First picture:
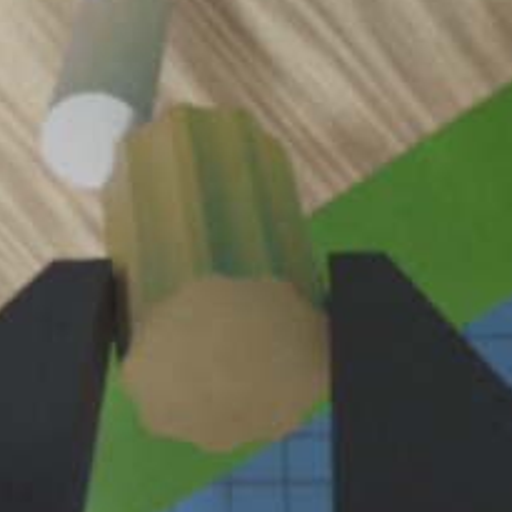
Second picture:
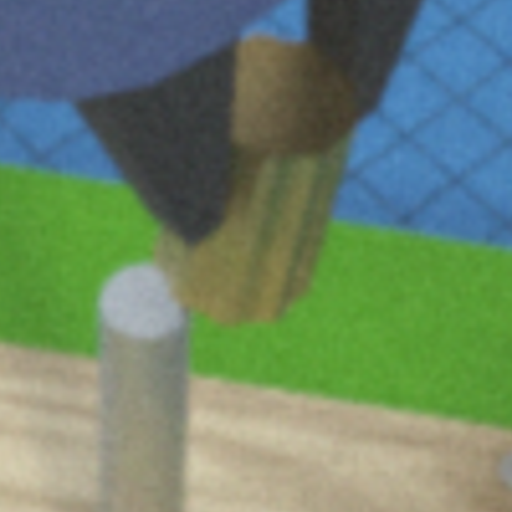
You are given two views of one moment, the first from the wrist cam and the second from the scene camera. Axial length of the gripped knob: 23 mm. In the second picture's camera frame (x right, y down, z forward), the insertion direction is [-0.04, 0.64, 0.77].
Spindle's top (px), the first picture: x=94, y=141
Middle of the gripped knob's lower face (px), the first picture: x=196, y=182
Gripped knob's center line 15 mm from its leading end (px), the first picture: x=216, y=294
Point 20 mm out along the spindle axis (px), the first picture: x=60, y=276
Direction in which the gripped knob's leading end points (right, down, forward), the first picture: [-0.17, -0.51, 0.84]
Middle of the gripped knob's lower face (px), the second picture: x=232, y=265
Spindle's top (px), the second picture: x=146, y=301
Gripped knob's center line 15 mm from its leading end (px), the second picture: x=262, y=156
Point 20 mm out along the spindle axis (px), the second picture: x=148, y=162
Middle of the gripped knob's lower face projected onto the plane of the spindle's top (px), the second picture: x=232, y=273
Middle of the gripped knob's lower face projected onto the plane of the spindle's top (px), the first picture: x=197, y=174

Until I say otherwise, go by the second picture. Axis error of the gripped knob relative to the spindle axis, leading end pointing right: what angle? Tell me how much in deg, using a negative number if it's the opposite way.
-8

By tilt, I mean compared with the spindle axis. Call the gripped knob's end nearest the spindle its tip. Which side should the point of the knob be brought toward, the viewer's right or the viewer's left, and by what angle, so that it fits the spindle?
The viewer's right, 8°

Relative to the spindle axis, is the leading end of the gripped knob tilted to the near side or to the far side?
Near side

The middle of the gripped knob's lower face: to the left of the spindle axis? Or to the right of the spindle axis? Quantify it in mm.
7.5 mm right

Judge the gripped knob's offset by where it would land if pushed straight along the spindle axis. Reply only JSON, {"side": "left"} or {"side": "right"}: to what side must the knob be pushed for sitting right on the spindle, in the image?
{"side": "left"}

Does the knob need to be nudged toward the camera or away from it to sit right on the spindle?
Toward it

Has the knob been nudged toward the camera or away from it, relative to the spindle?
Away from it
